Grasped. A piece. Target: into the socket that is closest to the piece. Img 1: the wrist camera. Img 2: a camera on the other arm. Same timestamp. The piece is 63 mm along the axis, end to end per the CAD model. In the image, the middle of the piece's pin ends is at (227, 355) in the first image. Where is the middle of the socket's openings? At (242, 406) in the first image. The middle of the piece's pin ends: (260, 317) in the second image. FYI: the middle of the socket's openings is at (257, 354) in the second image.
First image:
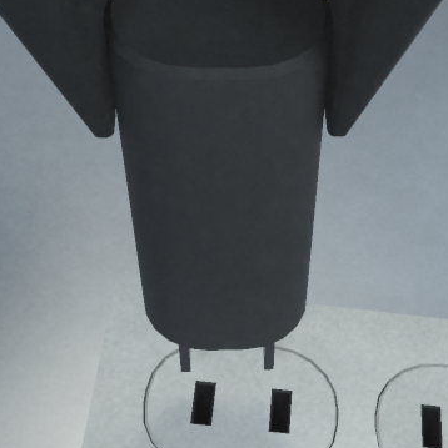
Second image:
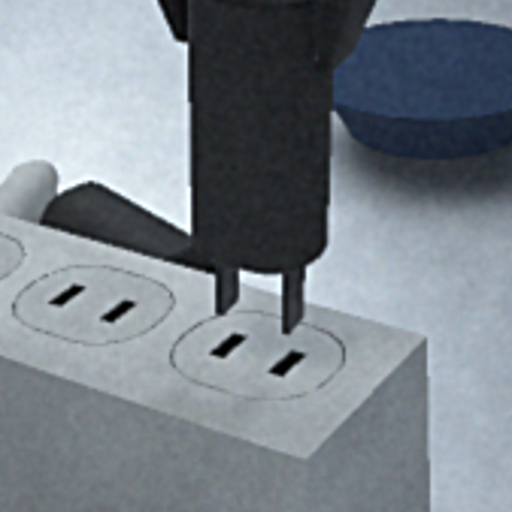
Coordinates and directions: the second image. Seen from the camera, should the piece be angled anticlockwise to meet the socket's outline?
No
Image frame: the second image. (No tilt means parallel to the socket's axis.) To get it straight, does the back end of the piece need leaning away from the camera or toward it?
Away from the camera
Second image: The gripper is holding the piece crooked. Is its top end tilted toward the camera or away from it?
toward
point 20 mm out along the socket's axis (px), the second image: (249, 258)
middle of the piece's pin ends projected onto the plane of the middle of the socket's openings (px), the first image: (223, 389)
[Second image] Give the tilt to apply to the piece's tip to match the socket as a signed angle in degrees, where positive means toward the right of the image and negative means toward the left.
+3°
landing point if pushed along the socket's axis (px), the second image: (264, 367)
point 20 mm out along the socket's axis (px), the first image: (252, 338)
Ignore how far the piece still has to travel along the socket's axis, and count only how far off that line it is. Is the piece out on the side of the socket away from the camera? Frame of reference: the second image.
No
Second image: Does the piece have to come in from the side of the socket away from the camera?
No
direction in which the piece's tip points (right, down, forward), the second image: [-0.11, 0.84, 0.53]
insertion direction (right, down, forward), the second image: [-0.04, 0.86, 0.51]
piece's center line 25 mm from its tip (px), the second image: (259, 192)
